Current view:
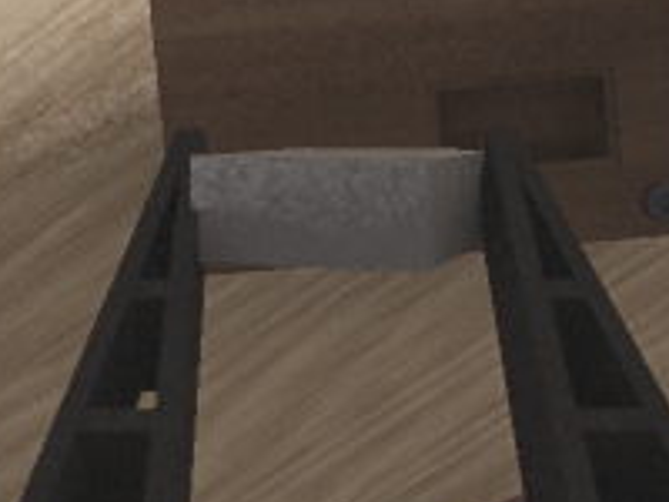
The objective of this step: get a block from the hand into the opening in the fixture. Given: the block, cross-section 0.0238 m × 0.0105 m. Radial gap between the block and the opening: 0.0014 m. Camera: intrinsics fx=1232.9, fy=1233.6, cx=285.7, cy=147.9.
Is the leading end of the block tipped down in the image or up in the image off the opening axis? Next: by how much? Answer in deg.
down, 1°
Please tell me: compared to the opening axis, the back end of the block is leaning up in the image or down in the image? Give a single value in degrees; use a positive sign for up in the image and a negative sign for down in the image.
+1
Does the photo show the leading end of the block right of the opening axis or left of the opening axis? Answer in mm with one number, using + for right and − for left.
-21.5
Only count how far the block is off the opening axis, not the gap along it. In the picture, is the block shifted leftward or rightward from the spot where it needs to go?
It's shifted leftward.
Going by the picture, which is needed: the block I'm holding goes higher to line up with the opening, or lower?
higher
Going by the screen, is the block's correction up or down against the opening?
The correction is up on the screen.
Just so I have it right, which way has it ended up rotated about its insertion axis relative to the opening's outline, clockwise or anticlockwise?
Clockwise
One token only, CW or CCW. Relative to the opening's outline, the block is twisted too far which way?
CW
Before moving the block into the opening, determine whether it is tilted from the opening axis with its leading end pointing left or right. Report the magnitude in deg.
right, 17°
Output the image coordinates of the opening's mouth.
[523, 124]
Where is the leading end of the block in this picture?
[398, 192]
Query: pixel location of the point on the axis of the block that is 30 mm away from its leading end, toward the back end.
[319, 209]
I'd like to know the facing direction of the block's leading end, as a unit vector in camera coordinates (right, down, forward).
[0.35, -0.02, 0.94]
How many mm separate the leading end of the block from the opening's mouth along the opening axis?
Hard to tell when looking along the axis: about 37 to 59 mm. A look from the side would help.
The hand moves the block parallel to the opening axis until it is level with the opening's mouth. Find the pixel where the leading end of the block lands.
[388, 165]
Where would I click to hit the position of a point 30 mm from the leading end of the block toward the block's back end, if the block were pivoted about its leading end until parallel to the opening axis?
[407, 219]
